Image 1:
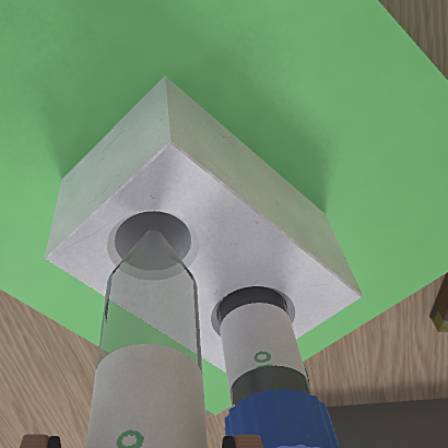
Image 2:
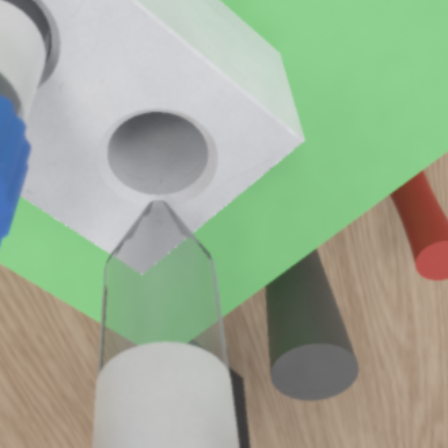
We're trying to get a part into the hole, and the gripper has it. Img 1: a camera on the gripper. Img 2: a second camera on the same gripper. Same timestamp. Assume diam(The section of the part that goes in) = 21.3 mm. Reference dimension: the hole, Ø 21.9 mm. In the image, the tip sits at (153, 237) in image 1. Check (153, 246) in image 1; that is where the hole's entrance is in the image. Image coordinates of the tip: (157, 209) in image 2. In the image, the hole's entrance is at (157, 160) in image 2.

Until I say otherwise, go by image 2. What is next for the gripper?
Swing the part's back end 2.2° left, pivoting on its tip. Move the part 8 mm toward the camera. Then push it straight in.
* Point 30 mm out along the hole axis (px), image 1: (155, 329)
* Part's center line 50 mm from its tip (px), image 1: (147, 407)
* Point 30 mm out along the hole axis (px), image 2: (154, 259)
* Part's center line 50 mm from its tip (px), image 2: (164, 421)
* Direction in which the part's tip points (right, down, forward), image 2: [-0.04, -0.54, 0.84]
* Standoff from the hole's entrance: 6 mm
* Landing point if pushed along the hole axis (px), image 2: (158, 191)
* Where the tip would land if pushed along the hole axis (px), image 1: (152, 223)
